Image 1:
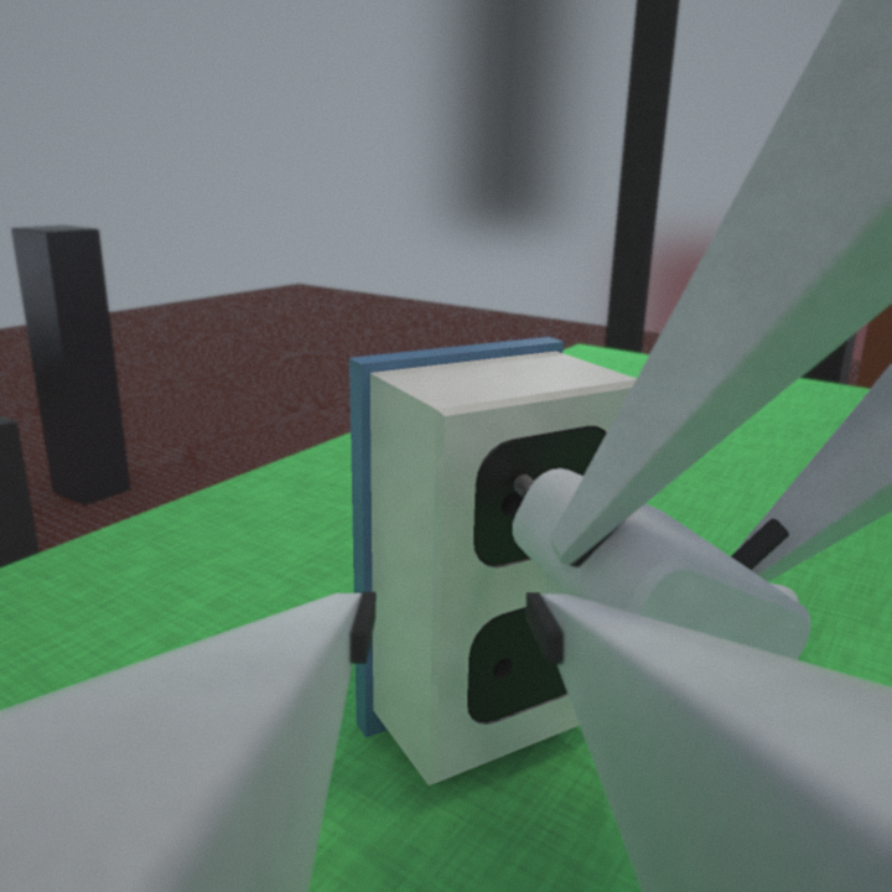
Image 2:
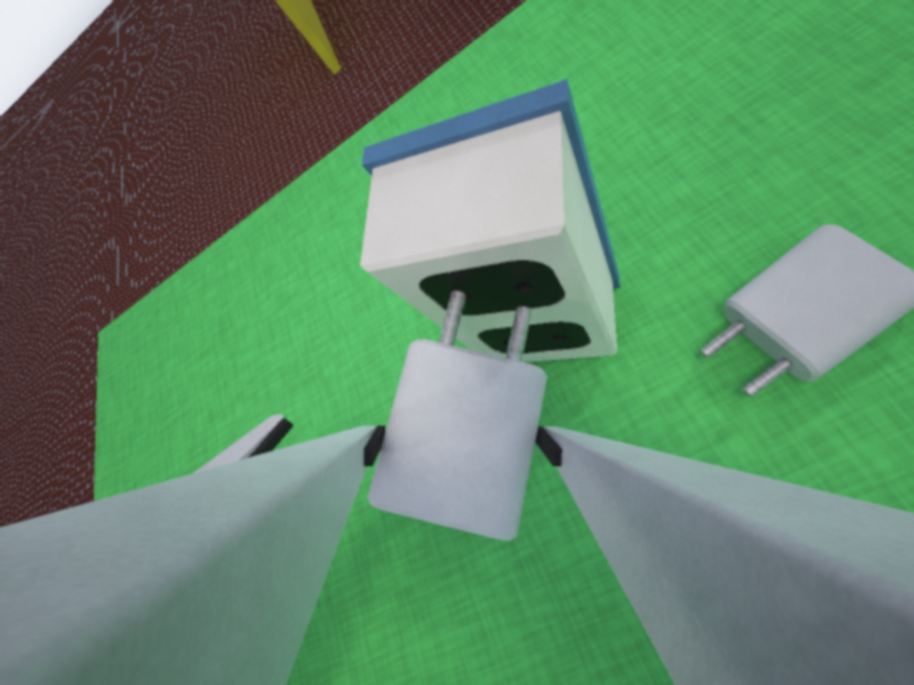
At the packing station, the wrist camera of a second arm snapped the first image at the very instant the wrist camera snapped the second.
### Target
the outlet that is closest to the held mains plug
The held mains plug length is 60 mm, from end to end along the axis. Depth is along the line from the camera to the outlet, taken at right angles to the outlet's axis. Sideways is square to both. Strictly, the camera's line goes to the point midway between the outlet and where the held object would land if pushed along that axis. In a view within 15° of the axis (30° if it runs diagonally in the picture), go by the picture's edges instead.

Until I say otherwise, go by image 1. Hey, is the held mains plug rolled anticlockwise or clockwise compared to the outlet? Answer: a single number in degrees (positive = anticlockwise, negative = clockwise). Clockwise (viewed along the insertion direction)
-27

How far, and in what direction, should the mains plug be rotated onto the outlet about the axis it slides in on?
27 degrees counterclockwise

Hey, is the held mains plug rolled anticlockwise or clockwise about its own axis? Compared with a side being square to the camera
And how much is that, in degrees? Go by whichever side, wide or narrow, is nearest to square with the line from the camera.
14° anticlockwise

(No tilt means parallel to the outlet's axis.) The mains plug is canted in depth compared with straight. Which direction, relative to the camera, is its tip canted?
Away from the camera

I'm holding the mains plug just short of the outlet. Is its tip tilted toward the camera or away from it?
Away from the camera.

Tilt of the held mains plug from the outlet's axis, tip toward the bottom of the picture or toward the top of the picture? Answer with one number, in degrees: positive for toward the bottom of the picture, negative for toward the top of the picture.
-5

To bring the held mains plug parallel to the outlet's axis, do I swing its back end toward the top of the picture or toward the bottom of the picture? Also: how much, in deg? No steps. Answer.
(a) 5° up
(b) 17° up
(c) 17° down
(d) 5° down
a

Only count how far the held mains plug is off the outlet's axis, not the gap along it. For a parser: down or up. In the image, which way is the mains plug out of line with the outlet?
up

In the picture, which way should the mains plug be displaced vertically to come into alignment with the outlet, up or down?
Down
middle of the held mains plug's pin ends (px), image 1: (555, 497)
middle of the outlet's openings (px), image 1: (546, 496)
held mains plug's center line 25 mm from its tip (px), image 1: (611, 543)
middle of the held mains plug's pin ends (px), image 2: (491, 300)
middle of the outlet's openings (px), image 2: (492, 292)
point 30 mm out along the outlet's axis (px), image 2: (490, 394)
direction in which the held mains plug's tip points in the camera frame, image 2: [0.23, -0.94, 0.25]
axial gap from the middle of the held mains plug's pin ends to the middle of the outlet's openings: 3 mm
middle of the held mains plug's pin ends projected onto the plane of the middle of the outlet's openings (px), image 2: (492, 290)
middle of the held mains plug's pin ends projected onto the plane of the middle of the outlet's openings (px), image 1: (547, 492)

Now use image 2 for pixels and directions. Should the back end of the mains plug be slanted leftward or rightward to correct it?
It should be slanted rightward.

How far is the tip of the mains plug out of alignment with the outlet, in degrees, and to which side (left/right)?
11 degrees, right
